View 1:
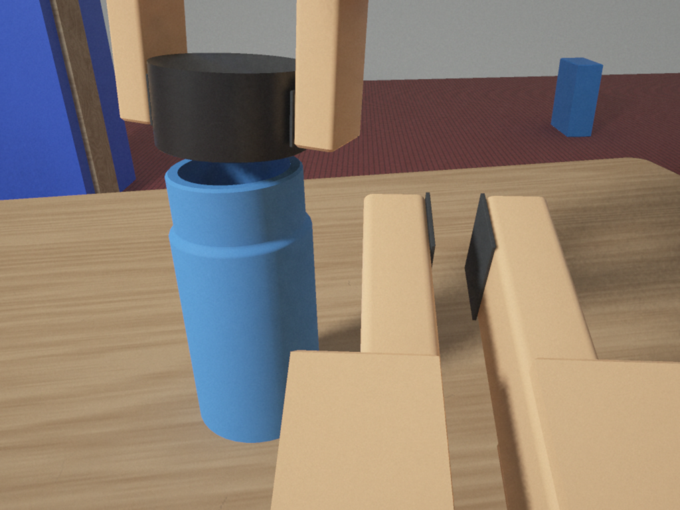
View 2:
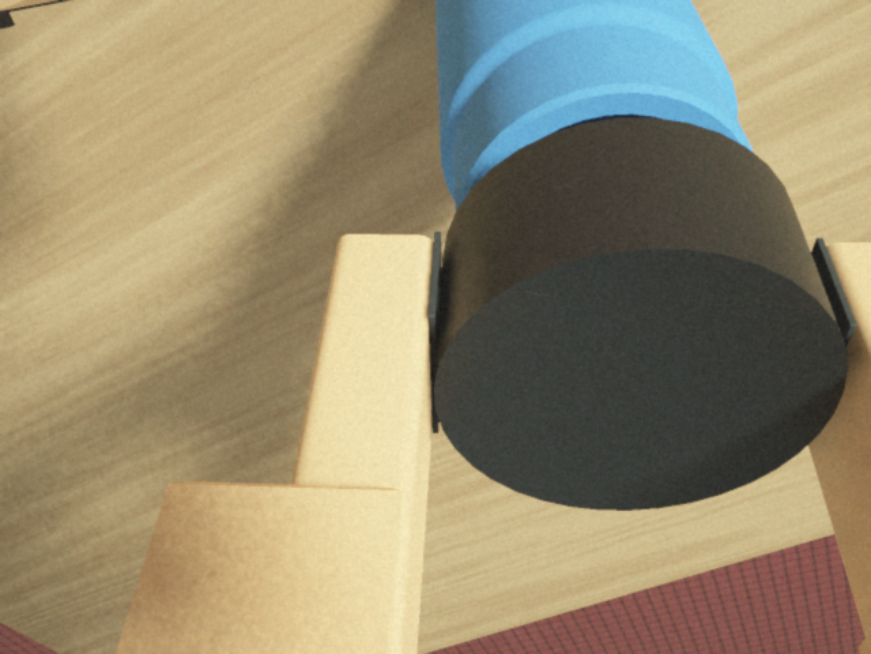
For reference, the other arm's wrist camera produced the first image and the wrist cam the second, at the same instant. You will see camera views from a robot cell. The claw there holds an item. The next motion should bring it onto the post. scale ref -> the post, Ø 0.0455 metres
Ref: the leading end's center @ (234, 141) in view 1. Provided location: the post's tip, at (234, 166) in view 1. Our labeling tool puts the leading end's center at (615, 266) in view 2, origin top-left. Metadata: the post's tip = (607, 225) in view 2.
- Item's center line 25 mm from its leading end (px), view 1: (231, 61)
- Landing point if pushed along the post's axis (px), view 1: (236, 165)
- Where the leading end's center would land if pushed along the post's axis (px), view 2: (606, 232)
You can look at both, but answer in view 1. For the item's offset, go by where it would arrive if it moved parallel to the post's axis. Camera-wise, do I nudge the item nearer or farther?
nearer
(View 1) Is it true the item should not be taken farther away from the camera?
Yes
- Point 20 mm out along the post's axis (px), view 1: (227, 105)
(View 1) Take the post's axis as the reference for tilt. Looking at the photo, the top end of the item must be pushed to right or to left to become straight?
left
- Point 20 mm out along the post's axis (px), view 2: (630, 315)
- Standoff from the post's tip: 8.1 mm
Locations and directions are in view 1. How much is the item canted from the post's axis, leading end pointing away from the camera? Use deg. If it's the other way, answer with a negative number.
-0.2
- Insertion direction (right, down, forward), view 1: [0.03, 0.90, 0.44]
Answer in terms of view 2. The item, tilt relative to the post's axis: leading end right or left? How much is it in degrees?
Right, 4.3°
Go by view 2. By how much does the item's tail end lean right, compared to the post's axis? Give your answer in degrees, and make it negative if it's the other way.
-4.3
